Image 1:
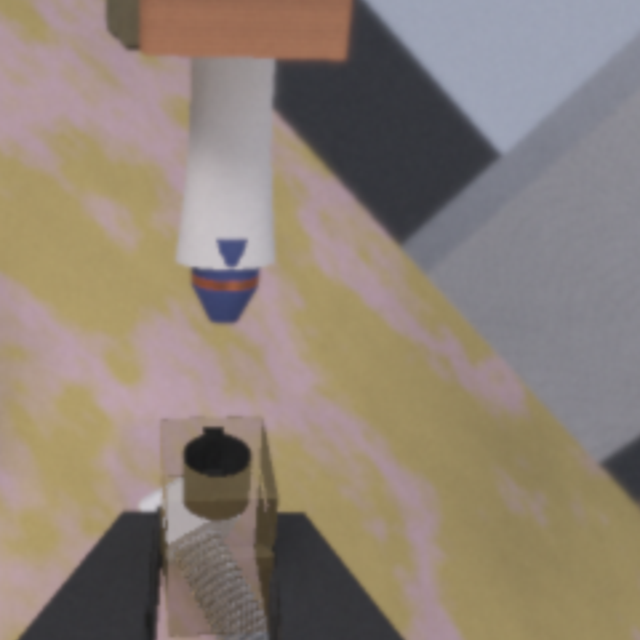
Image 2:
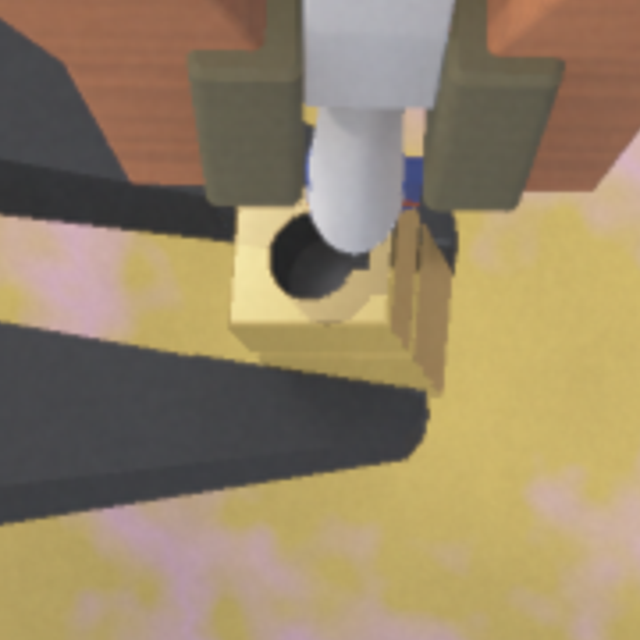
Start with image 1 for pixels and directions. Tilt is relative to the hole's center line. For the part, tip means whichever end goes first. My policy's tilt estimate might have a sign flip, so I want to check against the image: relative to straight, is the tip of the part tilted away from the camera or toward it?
The tip is tilted toward the camera.

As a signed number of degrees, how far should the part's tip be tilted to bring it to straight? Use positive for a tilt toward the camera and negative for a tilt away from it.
-16°

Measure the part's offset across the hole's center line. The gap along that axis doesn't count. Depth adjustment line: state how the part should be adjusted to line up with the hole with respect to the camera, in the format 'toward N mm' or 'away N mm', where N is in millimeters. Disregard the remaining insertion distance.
toward 7.0 mm
